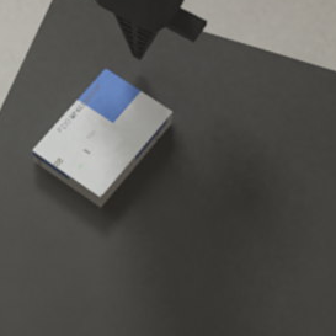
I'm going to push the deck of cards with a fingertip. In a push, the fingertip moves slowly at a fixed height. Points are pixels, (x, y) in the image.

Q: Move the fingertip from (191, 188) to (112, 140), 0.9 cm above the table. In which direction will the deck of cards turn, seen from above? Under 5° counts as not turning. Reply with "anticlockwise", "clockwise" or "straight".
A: straight
